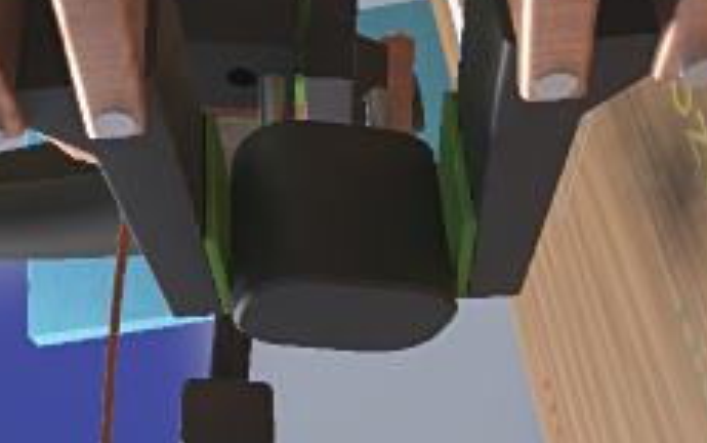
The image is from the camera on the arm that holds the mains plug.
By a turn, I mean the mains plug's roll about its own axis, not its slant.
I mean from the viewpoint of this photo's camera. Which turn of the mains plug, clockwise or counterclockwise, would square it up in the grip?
counterclockwise
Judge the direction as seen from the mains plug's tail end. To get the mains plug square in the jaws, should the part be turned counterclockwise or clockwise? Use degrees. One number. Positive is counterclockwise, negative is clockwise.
+19.7
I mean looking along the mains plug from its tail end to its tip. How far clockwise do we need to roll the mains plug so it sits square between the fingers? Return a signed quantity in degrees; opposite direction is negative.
-19.7
